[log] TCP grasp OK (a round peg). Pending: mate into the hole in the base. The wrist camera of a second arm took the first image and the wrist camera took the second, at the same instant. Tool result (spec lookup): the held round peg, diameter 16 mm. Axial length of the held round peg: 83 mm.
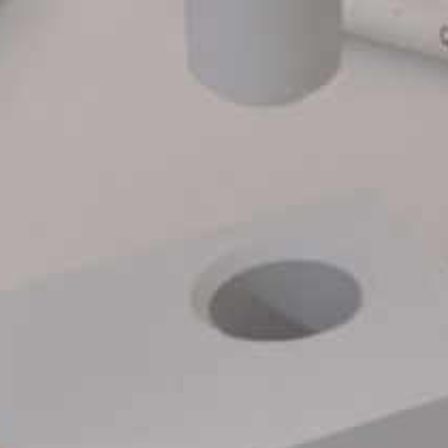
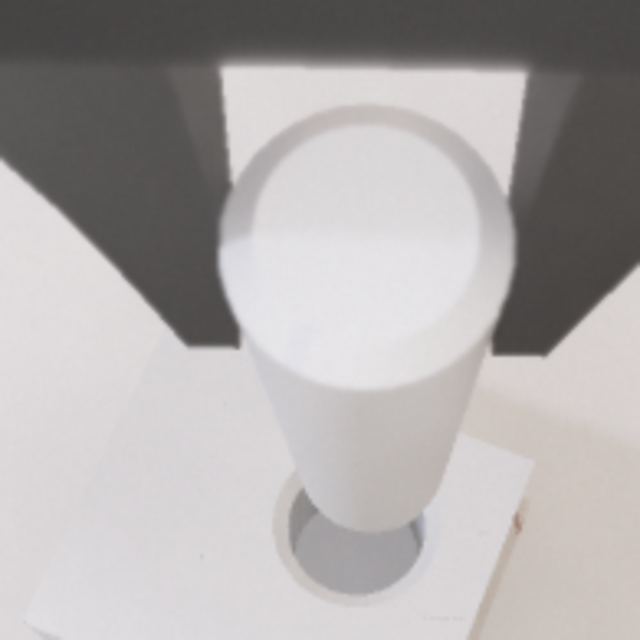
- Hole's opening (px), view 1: [283, 287]
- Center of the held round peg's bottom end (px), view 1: [265, 75]
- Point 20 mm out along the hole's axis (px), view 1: [262, 128]
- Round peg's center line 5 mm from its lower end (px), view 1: [264, 32]
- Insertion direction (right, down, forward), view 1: [0.09, 0.76, 0.64]
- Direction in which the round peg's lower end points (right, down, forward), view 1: [0.00, 0.68, 0.73]
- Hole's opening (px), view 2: [356, 523]
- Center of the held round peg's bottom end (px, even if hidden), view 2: [371, 461]
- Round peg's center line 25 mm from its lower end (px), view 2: [370, 422]
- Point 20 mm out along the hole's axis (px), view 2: [356, 479]
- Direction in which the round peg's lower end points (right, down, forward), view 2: [0.05, 0.18, 0.98]
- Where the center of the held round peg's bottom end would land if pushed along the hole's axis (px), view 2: [369, 519]
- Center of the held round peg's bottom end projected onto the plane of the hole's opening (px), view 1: [290, 279]

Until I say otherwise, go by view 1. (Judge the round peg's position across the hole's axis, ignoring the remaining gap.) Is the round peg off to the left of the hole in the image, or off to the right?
It's off to the right.

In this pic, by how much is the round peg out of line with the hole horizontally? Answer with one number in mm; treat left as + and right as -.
-1 mm

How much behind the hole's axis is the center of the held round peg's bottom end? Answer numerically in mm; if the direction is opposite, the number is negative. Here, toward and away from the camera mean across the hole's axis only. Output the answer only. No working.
+2

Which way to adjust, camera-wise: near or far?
Near.

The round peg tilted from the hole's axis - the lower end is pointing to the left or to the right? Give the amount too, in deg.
5° left

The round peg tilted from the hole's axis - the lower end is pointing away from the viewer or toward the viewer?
Away

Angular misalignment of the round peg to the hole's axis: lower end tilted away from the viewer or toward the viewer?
Away
